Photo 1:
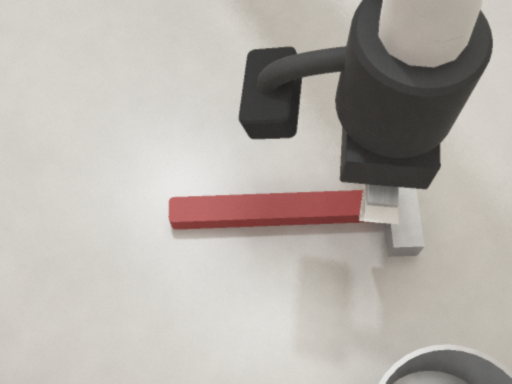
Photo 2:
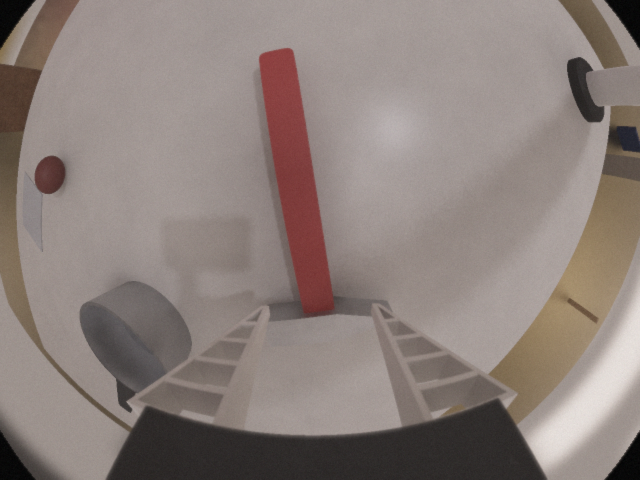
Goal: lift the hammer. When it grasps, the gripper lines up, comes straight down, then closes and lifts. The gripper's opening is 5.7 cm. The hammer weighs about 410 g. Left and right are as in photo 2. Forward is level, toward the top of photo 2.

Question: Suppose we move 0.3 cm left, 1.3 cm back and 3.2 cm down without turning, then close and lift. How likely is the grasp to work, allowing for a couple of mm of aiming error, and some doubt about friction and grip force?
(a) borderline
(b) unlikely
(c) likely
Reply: a
